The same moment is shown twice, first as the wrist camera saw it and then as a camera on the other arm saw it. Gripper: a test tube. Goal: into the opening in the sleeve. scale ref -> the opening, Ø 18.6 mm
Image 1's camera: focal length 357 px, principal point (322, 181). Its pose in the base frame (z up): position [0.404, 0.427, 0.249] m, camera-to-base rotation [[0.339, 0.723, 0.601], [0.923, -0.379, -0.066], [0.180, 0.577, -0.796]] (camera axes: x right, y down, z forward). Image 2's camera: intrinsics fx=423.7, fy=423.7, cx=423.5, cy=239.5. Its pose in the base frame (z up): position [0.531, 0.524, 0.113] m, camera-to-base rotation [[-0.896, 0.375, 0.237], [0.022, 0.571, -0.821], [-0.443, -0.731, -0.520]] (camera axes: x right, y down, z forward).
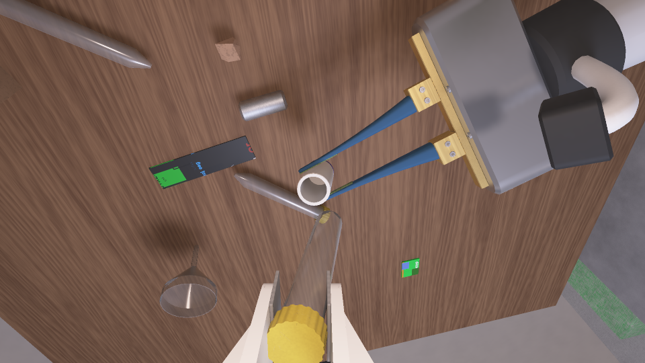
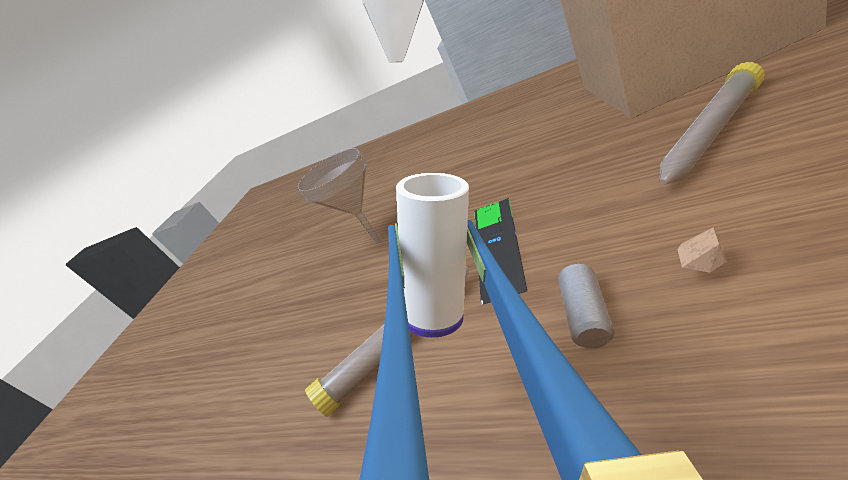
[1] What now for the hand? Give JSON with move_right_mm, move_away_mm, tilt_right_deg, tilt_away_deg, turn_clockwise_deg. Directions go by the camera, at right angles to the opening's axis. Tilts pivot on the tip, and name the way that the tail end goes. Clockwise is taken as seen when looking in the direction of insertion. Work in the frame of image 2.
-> {"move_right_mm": 9.6, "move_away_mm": 11.7, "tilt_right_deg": 1, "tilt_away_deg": -3, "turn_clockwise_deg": 0}
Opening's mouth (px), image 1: (313, 189)
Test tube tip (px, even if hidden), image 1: (331, 214)
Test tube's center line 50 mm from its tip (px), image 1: (320, 253)
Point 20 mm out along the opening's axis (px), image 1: (310, 198)
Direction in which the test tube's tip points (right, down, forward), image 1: [0.13, -0.27, 0.95]
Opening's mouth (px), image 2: (432, 185)
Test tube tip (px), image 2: (396, 62)
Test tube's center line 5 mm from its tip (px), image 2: (395, 40)
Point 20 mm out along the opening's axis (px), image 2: (432, 121)
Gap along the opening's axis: 37.9 mm
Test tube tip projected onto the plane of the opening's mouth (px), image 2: (401, 200)
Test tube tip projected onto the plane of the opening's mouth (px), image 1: (334, 196)
